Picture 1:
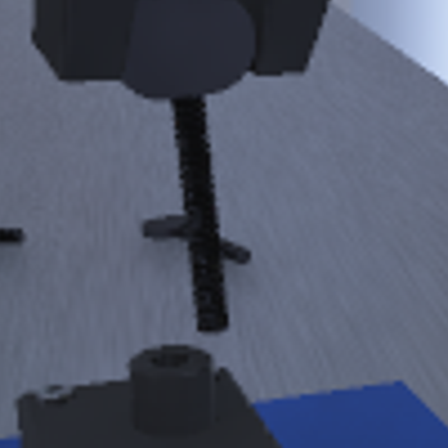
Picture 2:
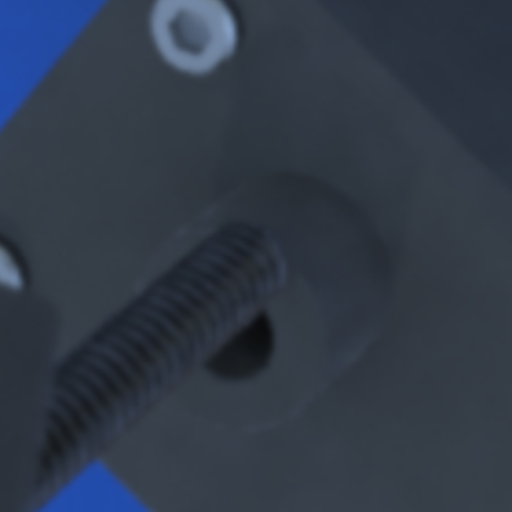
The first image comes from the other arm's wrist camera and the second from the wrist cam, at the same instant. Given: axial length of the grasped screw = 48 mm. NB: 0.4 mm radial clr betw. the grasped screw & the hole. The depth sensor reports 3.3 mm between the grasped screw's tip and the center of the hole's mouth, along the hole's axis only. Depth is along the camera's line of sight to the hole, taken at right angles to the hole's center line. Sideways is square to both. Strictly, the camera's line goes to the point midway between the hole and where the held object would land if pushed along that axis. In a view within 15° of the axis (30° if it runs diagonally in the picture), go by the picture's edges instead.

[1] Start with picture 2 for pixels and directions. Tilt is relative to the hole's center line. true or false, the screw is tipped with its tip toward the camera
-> true
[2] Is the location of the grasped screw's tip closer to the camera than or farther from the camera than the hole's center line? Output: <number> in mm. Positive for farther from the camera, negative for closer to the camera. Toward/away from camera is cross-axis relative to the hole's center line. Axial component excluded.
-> -7
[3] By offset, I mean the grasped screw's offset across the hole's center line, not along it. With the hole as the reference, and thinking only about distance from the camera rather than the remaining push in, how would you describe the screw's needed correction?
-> Further from the camera
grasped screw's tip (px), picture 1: (213,328)
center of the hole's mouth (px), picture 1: (170,359)
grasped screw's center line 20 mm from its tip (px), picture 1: (198,195)
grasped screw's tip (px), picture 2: (249,260)
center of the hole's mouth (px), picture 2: (225,333)
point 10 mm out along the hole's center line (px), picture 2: (142,405)
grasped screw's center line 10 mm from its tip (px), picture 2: (158,338)
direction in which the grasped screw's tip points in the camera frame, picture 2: [0.41, -0.30, 0.86]
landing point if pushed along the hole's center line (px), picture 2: (276,238)
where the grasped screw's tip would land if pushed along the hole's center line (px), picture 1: (214,349)
